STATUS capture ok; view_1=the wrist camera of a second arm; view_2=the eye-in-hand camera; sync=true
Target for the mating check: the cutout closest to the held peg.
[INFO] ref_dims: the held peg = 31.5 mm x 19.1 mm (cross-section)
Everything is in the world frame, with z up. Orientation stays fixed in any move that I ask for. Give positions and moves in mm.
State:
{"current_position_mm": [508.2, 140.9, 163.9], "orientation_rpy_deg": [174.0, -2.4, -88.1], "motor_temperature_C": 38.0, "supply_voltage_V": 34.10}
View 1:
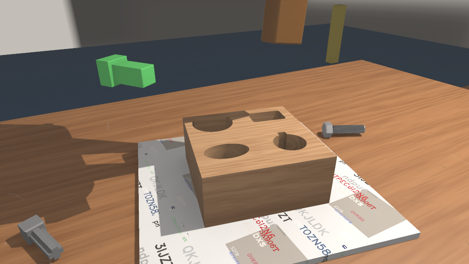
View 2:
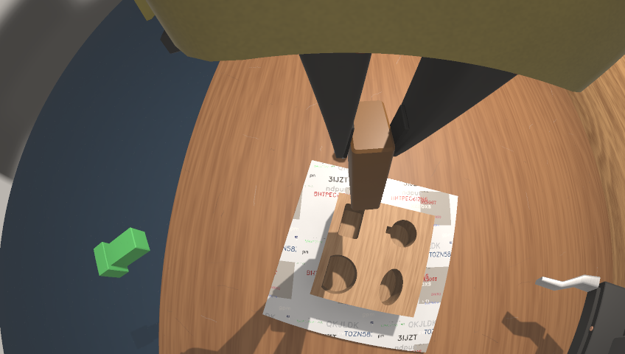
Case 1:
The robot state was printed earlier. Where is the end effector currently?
[508.2, 140.9, 163.9]
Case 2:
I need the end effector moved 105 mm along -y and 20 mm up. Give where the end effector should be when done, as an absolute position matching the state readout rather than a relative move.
[508.2, 35.9, 183.9]
